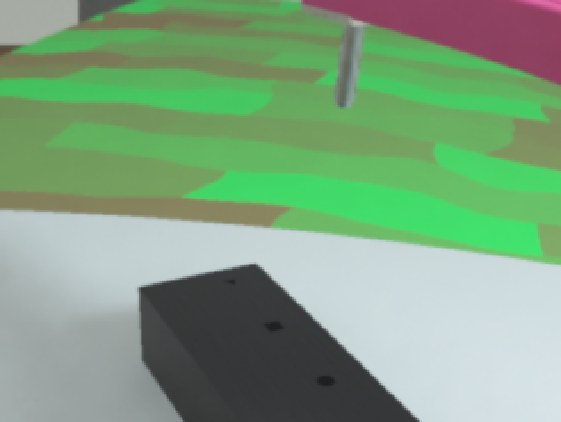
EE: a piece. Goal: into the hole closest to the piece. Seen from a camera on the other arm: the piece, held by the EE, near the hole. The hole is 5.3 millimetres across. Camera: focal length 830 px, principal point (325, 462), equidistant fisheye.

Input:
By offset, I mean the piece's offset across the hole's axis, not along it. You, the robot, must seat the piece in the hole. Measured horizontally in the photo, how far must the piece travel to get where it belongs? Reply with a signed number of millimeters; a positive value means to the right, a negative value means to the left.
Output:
+2.5 mm
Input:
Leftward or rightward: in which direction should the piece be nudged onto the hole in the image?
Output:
Rightward
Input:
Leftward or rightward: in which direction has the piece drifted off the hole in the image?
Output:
Leftward
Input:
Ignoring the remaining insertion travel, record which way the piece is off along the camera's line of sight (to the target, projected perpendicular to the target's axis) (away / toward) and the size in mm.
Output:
Away, 3.3 mm
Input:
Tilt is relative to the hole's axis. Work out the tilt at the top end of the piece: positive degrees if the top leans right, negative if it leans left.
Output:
+2.6°
